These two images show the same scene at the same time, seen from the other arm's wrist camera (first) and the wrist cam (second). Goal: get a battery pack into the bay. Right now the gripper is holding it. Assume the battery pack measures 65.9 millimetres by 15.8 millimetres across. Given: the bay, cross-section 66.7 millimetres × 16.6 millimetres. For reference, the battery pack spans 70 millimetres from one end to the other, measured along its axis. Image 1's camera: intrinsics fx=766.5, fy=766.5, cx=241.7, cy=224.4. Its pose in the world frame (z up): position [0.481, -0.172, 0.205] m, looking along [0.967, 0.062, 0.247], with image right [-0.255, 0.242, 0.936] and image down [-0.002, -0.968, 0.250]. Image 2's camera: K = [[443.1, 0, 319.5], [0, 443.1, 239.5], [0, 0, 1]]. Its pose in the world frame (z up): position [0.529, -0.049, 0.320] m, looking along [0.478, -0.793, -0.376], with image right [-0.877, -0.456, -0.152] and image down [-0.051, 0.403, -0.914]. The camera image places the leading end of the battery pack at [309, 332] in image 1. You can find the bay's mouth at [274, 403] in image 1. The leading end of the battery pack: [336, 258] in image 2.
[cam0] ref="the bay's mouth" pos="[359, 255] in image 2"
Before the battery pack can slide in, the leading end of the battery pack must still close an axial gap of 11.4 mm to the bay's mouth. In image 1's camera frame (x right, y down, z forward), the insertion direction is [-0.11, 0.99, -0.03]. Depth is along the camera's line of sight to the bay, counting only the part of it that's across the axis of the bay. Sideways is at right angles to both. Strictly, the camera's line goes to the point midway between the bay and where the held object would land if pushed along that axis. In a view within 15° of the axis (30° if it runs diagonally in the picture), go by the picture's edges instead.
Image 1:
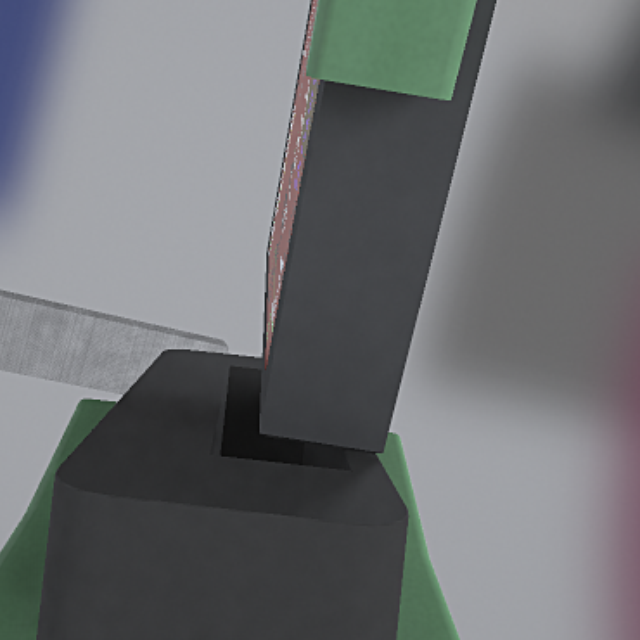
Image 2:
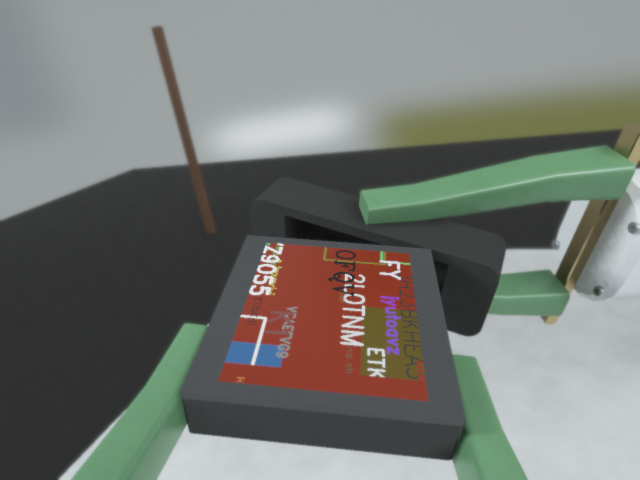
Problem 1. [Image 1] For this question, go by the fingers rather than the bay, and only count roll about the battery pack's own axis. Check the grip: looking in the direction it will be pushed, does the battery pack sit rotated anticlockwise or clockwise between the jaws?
It sits rotated anticlockwise between the jaws.
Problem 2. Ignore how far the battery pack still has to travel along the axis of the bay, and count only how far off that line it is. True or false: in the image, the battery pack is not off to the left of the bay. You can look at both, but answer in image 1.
True
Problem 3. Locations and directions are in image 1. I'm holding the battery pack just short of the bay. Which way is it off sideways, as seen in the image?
Right.
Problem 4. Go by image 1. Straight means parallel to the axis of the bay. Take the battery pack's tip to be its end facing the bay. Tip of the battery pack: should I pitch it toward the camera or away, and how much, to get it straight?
Toward, 20°
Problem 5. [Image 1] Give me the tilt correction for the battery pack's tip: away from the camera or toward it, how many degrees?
Toward the camera, 20°
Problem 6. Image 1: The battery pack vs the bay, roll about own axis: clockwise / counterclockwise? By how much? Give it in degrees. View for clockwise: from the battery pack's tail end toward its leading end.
Counterclockwise, 1°
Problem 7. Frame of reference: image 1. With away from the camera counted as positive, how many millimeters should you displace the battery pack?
-5.3 mm
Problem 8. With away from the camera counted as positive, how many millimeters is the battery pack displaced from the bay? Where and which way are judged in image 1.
5.3 mm
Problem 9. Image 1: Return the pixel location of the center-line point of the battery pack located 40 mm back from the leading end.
[357, 94]
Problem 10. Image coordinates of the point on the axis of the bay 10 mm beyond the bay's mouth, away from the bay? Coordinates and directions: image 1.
[280, 341]
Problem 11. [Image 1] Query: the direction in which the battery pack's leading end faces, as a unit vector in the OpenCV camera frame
[-0.15, 0.94, 0.32]
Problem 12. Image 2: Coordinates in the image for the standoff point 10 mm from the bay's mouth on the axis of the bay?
[349, 270]
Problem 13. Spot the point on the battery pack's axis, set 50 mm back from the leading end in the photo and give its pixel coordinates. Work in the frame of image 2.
[325, 363]
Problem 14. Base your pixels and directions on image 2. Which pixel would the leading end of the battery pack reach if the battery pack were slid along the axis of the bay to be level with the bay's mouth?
[348, 241]
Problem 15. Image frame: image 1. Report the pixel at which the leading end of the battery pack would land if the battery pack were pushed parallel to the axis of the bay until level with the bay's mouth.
[302, 401]
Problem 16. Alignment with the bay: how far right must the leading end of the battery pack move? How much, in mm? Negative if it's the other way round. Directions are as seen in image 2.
6.4
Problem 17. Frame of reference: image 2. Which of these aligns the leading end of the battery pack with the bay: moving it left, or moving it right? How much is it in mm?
Right, 6.4 mm
